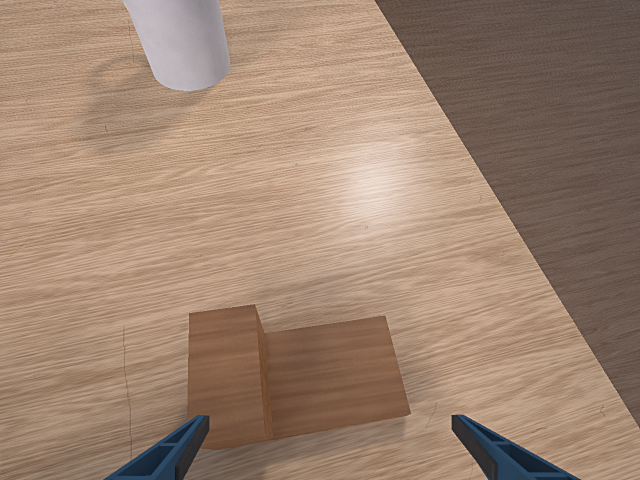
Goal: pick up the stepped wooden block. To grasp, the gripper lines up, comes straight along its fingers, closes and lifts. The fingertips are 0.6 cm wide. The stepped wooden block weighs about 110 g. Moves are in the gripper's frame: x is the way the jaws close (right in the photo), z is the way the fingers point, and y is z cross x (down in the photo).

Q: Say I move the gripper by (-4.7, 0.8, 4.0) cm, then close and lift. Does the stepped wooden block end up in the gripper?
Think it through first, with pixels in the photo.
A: Open fingertips: (133, 400) and (324, 399)
Their height above the table: 4.7 cm
Way in: clear.
The fingers overlap it by 2.1 cm from their tips.
Width at the pads: 3.4 cm
Once gripped, the pads press on it about 10° from head-on.
Weight: about 110 g
Center of mass: (270, 378)
The pads can hold that.
Answer: Yes

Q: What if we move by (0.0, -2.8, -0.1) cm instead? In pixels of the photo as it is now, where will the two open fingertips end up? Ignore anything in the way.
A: (209, 349) and (453, 350)

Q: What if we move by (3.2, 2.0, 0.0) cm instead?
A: (291, 475) and (530, 473)
